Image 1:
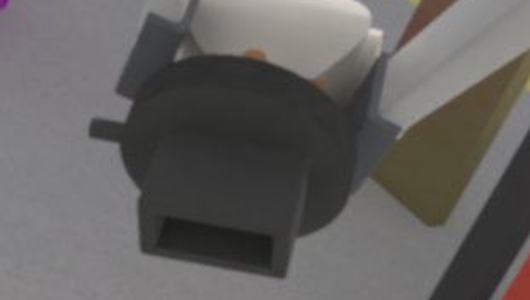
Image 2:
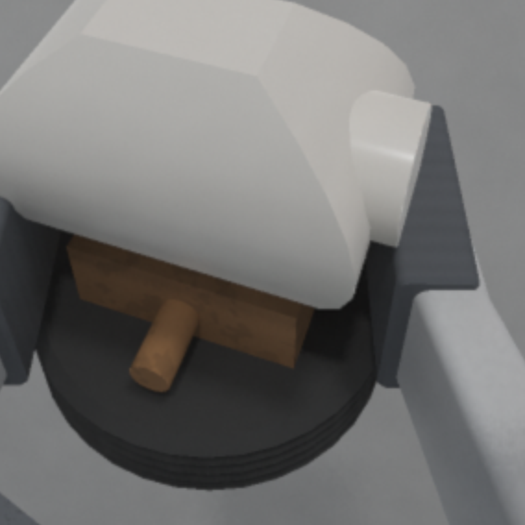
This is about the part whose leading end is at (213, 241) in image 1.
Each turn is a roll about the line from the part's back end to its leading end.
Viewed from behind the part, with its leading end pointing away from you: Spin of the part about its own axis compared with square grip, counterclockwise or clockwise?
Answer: Clockwise
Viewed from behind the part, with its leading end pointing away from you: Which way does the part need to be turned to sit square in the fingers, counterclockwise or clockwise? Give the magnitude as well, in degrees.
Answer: Counterclockwise, 19 degrees
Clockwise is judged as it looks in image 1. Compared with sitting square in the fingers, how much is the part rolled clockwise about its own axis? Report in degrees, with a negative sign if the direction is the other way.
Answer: -19
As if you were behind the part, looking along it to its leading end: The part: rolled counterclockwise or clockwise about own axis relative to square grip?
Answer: Clockwise
